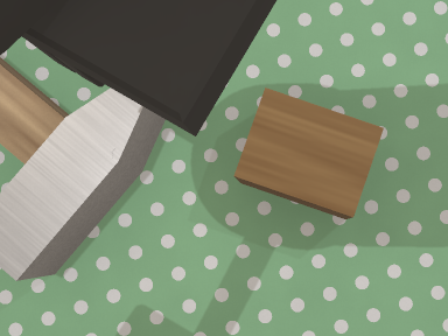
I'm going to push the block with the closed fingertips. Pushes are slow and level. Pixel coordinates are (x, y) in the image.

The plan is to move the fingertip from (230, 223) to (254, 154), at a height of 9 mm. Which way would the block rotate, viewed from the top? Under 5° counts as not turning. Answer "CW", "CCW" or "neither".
CW
